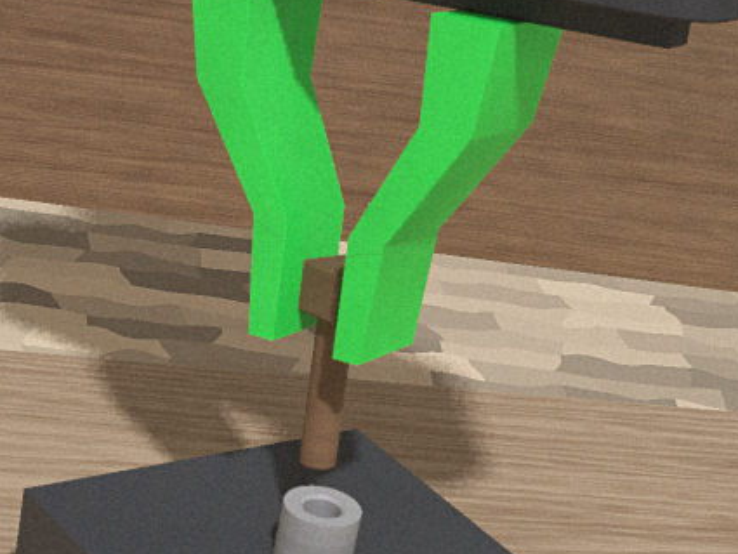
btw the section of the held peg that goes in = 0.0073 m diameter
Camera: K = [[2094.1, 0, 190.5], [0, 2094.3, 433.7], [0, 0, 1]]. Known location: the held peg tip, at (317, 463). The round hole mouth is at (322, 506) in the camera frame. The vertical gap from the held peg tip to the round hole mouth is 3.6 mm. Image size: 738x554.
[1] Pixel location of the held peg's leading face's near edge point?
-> (315, 469)
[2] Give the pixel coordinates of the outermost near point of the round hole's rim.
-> (320, 515)
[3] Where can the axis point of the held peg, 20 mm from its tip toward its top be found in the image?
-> (329, 368)
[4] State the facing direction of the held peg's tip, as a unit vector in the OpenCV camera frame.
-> [-0.10, 0.94, 0.33]
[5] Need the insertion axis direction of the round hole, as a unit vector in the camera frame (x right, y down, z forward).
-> [-0.15, 0.87, 0.47]
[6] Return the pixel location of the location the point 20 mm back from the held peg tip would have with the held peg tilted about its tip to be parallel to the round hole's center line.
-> (335, 375)
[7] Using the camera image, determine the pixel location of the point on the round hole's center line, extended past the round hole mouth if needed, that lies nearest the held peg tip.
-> (325, 490)
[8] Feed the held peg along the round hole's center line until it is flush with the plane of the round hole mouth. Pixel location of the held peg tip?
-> (314, 479)
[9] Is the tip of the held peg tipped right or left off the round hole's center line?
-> Right
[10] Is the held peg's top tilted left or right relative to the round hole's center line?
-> Left
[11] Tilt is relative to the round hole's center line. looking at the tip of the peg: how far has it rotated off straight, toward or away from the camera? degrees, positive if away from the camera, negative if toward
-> -8°
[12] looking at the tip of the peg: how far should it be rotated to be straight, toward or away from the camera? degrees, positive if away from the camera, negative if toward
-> +8°
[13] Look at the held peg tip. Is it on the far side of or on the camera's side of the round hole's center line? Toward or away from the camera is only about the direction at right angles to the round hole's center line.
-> Far side
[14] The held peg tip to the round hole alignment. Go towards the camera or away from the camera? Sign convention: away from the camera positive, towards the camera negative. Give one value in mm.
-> -10.0
